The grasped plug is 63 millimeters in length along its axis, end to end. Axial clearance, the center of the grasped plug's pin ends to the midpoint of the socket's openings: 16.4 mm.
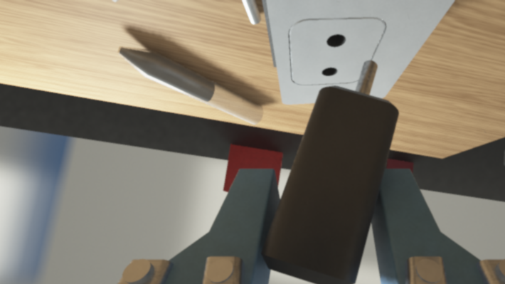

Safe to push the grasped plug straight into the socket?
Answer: No. Tilt the grasped plug's tail end 21° right and 15° farther from the camera, pivoting on its tip. Twist it 5° clockwise, as seen from its tail end. Move the grasped plug 10 mm left and 8 mm farther from the camera. Then slide it straight in.
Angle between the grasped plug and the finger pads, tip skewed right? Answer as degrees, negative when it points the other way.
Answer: +17
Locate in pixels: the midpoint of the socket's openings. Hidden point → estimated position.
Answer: (332, 57)
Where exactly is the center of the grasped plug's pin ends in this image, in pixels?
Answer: (365, 85)
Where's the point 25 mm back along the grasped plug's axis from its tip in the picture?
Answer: (344, 151)
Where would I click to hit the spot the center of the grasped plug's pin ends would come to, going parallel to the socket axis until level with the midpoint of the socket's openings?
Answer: (359, 38)
